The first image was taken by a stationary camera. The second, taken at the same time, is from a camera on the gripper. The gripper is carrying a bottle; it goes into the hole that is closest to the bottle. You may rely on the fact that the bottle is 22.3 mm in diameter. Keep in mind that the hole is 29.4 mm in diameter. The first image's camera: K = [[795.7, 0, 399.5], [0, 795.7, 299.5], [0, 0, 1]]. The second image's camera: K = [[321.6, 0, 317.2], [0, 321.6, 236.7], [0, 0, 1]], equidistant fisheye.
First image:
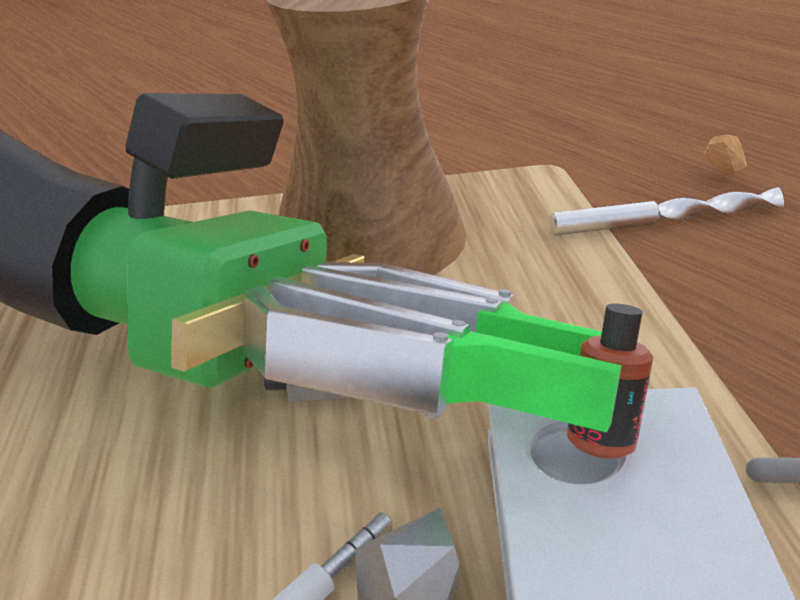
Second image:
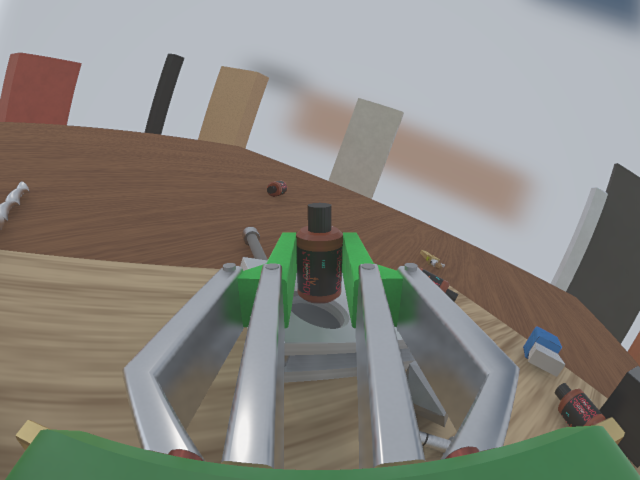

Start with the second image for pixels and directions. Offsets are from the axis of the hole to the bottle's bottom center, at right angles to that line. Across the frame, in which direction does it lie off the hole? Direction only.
left
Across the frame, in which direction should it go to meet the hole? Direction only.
right
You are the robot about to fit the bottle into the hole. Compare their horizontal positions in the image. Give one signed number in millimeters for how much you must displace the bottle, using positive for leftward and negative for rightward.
-1.9 mm
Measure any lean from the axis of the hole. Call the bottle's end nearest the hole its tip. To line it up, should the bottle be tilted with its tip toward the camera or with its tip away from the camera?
Tilt it 4° with its tip toward the camera.
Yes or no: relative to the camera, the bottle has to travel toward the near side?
Yes
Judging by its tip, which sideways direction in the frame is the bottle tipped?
Right
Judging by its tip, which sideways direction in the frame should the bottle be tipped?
Left
